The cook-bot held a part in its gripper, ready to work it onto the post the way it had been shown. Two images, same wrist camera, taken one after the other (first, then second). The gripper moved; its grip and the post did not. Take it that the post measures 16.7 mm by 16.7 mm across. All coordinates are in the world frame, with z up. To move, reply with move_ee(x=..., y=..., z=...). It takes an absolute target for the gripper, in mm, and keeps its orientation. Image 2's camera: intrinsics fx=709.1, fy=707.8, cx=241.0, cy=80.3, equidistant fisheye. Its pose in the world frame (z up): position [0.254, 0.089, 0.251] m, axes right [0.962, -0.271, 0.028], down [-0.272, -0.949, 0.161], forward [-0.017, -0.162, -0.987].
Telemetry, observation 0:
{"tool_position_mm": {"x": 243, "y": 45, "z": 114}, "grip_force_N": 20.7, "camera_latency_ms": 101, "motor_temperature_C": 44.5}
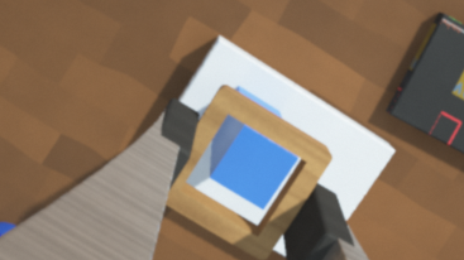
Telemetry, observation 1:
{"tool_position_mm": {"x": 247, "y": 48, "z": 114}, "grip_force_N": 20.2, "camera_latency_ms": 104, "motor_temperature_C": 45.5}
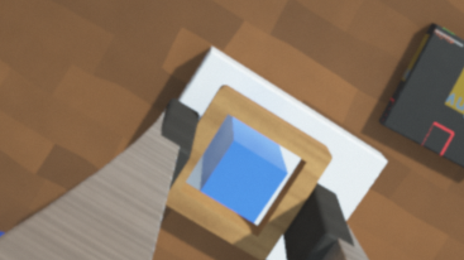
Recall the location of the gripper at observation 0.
{"x": 243, "y": 45, "z": 114}

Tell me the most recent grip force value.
20.2 N
